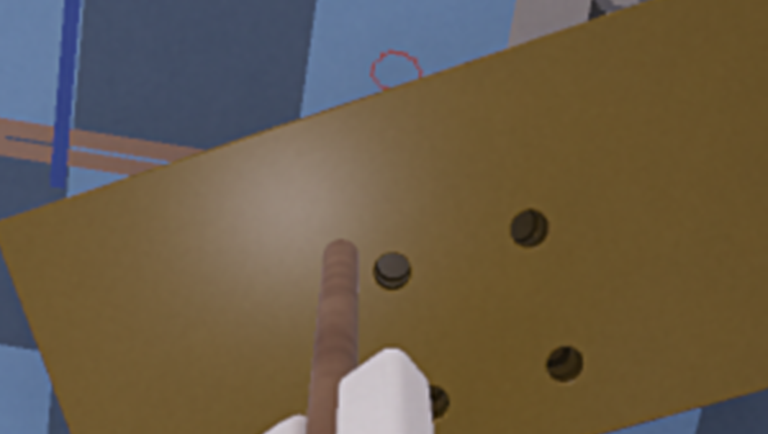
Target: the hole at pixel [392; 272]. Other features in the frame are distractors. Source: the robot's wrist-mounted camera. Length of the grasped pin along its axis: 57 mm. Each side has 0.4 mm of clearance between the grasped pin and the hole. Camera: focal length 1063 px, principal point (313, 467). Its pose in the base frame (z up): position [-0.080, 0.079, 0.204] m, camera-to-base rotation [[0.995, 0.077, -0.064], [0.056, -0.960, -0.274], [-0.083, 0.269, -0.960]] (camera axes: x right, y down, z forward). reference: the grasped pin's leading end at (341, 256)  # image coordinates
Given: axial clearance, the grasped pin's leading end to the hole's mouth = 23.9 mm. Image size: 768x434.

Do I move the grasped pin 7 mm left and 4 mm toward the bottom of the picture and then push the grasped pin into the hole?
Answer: No. That move goes the wrong way. Swing the grasped pin's tail end 2 deg left and 16 deg toward the top of the picture, pivoting on its tip. Move the grasped pin 7 mm right and 4 mm toward the bottom of the picture. Then slide it straight in.

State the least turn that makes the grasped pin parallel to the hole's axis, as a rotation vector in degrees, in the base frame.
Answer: [-16, -3, 0]

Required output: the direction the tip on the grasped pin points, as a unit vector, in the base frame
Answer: [-0.05, 0.28, -0.96]

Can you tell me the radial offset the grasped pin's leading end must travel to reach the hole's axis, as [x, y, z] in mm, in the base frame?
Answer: [7.0, -3.8, 0.0]
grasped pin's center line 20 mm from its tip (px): (337, 315)
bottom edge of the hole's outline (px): (392, 290)
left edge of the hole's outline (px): (373, 272)
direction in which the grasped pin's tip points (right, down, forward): [0.04, -0.53, 0.85]
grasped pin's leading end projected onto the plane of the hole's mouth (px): (349, 244)
